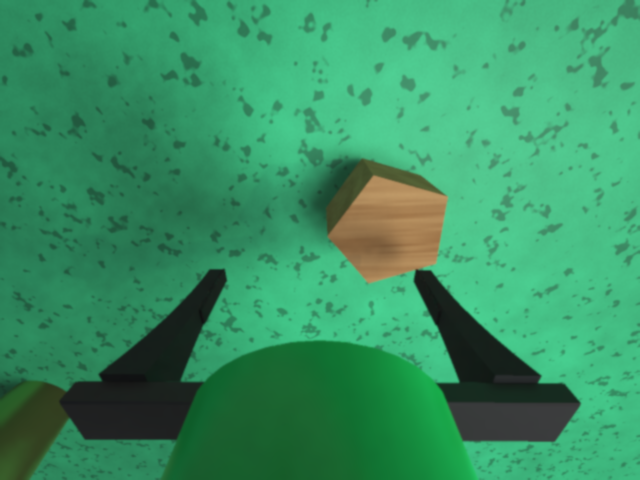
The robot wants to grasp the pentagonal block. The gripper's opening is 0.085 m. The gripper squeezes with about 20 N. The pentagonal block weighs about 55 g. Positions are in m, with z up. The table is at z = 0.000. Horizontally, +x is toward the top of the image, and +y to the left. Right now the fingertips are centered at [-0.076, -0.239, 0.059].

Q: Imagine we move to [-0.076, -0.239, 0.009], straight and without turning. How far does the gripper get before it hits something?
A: About 0.021 m

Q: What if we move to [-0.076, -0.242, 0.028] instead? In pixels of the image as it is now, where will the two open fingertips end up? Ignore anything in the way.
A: [248, 241] and [402, 242]

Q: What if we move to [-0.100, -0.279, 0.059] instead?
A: [314, 315] and [487, 316]

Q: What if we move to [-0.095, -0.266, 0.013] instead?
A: [295, 258] and [429, 259]

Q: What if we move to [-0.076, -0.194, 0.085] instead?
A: [83, 314] and [313, 314]
